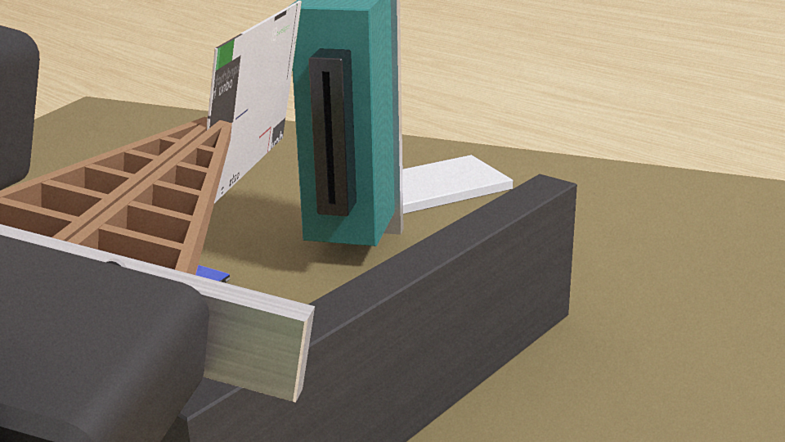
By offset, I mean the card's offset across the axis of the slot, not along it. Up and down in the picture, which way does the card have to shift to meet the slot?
Down

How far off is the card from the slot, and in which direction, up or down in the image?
30.2 mm up

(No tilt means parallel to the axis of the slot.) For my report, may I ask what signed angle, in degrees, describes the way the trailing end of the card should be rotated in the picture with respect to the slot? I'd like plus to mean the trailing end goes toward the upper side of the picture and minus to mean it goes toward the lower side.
-3°

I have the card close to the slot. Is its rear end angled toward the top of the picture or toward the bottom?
Top

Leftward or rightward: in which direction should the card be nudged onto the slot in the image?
Rightward

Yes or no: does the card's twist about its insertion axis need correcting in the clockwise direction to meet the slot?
No
